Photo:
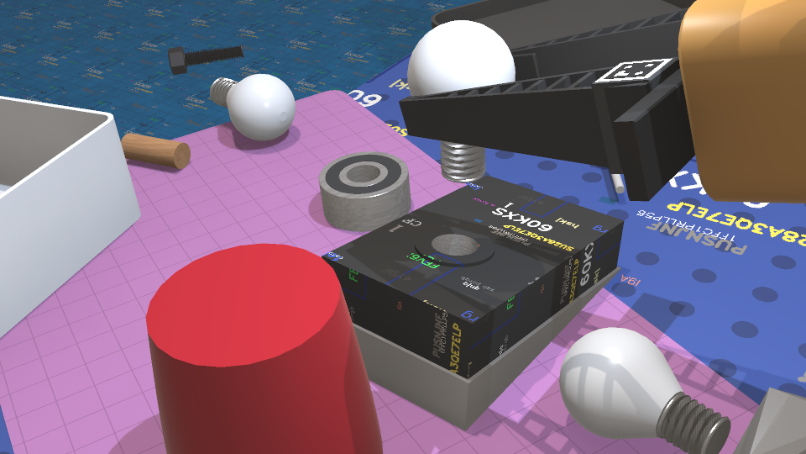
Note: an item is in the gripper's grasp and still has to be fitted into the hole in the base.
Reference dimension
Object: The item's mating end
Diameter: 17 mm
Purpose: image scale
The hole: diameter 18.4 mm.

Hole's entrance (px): (454, 244)
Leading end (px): (463, 172)
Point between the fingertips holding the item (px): (443, 94)
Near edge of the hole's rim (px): (454, 255)
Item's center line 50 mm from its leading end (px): (460, 45)
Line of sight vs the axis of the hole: 63.0°
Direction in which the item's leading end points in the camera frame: [0.06, 0.85, 0.53]
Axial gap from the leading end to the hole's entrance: 31.9 mm
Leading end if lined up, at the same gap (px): (460, 169)
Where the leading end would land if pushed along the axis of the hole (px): (457, 248)

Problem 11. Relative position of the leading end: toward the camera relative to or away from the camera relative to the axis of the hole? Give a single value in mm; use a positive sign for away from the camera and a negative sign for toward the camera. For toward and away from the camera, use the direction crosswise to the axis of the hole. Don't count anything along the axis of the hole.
-3.4

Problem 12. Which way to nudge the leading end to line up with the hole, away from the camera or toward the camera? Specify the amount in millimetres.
Away, 3.4 mm

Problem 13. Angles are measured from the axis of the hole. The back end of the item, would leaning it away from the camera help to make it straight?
Yes

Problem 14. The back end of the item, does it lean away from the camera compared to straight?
No

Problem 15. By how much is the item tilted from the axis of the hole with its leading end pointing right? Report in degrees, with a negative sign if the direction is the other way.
+4.8

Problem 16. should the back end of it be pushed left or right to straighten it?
right
